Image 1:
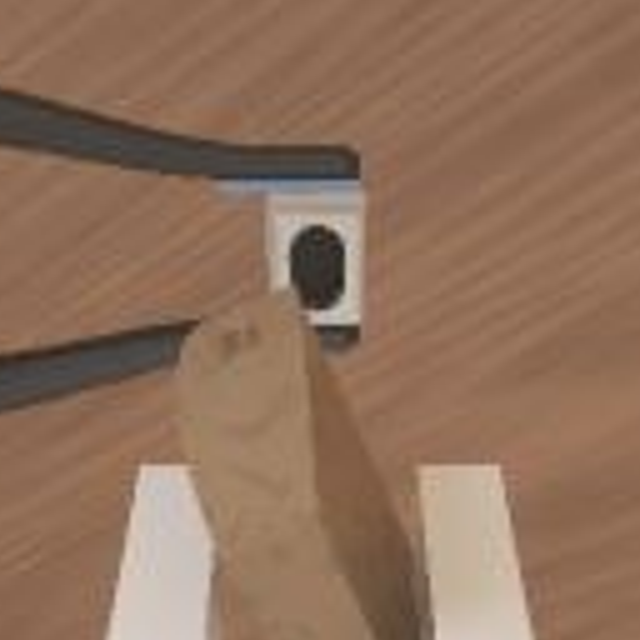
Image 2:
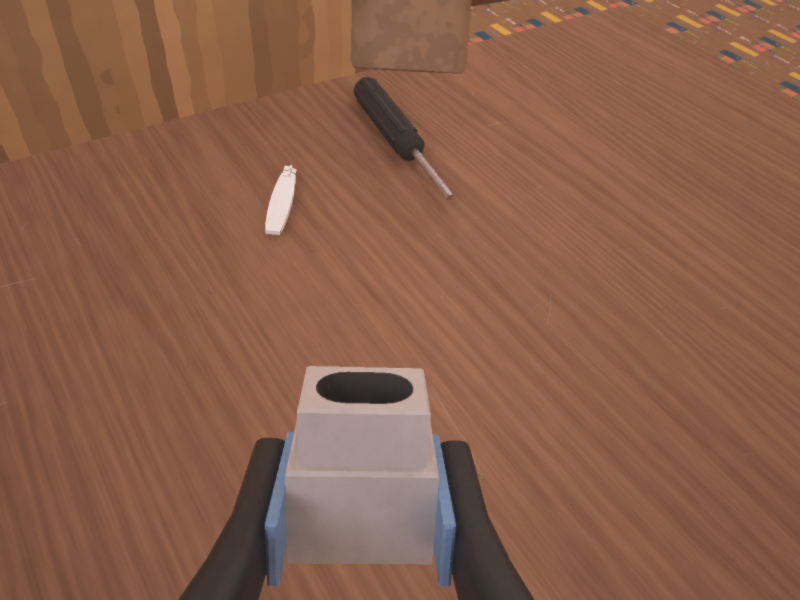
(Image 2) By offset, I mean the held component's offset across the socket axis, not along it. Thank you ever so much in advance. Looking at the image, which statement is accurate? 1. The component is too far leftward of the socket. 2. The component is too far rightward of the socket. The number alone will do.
2
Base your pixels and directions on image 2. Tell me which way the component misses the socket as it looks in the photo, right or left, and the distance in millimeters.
Right, 3.9 millimeters
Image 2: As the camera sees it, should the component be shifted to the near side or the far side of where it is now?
the far side
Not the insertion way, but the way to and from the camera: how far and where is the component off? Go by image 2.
2.8 mm too close to the camera
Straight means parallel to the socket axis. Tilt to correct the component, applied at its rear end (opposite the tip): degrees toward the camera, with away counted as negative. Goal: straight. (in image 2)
2°
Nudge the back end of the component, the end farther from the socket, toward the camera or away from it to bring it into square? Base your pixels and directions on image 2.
Toward the camera
